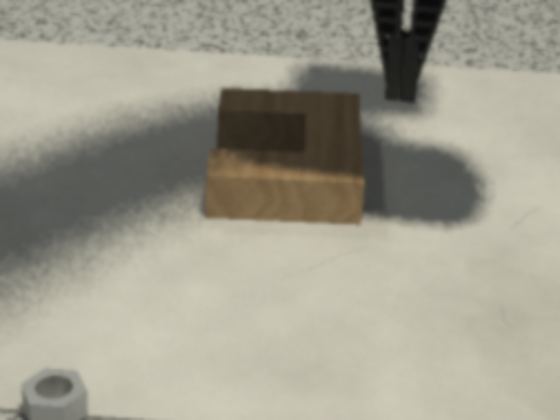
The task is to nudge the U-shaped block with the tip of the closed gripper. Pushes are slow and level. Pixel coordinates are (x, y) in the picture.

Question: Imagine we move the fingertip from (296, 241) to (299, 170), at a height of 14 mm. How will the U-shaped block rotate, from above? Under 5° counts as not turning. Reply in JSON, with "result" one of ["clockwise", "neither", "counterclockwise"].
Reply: {"result": "neither"}
